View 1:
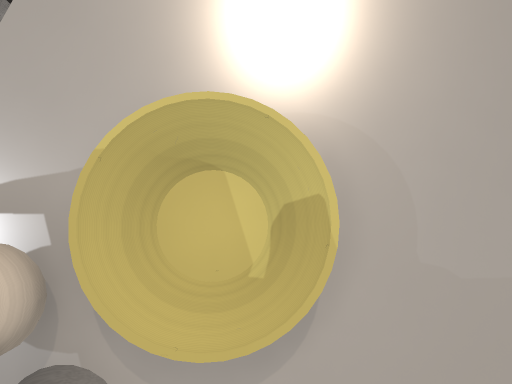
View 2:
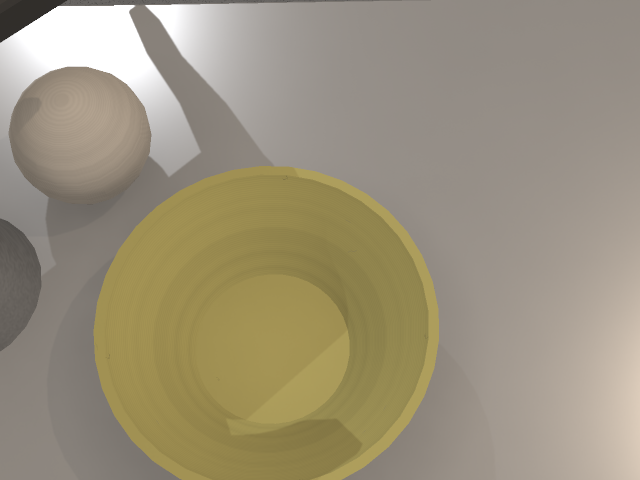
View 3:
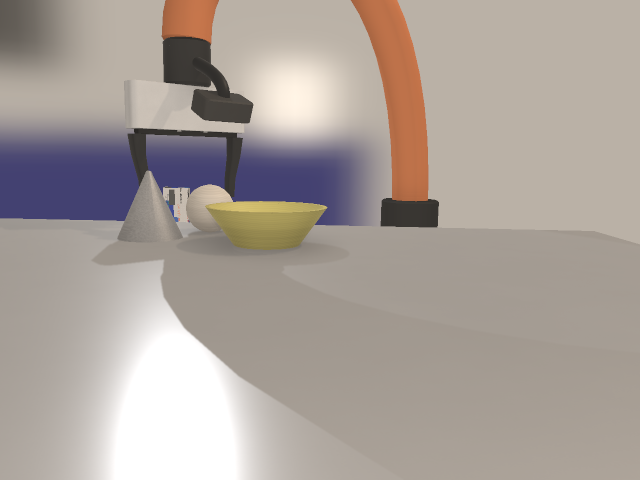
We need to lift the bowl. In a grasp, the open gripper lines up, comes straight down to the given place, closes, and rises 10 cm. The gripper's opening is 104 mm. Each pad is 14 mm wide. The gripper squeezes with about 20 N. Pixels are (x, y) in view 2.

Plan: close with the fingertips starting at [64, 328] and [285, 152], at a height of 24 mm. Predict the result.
It slips out as the fingers close.
